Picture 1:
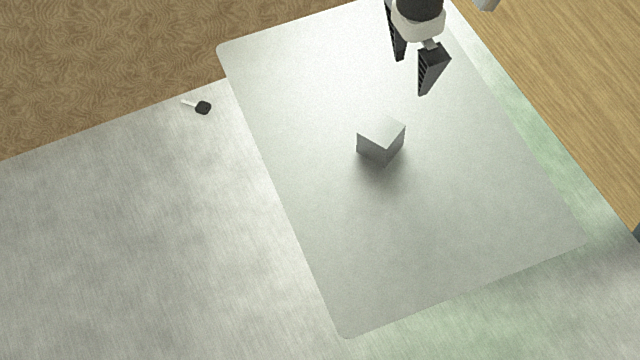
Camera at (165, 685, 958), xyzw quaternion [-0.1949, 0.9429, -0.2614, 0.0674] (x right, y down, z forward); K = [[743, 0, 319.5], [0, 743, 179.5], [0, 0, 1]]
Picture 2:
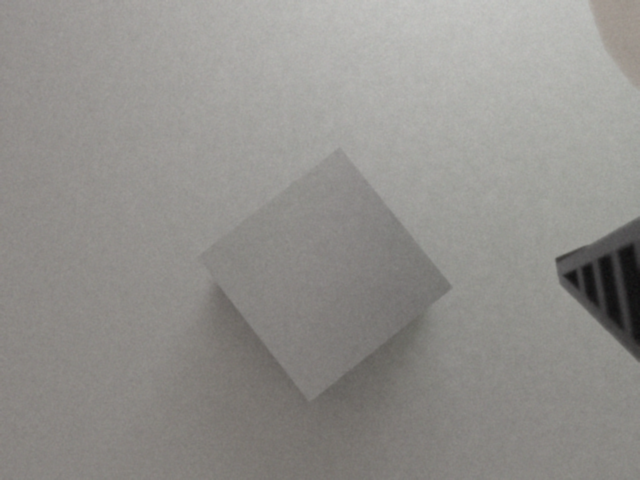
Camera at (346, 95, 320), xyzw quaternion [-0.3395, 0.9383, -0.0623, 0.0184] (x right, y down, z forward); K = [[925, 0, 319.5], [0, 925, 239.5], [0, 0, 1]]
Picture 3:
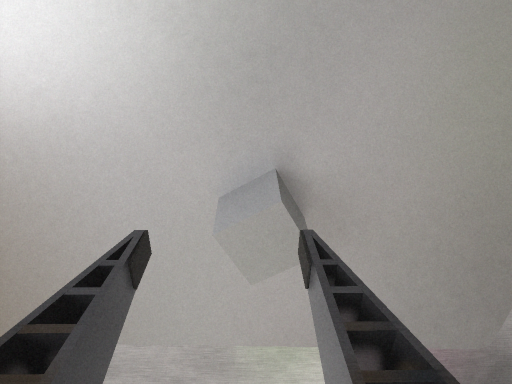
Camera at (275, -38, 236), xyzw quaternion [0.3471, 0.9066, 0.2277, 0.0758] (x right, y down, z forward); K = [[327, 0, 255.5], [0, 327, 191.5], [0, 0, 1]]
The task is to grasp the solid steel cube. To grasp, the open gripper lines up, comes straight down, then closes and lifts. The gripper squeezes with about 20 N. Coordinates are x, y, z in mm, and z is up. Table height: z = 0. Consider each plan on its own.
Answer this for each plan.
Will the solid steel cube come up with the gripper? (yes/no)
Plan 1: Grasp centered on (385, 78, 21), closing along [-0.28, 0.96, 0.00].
no
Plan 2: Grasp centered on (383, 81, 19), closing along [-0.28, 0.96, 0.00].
no
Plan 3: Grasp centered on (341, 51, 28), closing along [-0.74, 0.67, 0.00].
no
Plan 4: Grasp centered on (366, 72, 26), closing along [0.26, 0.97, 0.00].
yes
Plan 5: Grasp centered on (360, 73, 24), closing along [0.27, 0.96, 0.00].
yes
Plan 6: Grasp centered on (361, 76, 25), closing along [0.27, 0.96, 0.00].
yes
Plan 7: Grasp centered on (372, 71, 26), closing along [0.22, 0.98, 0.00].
yes
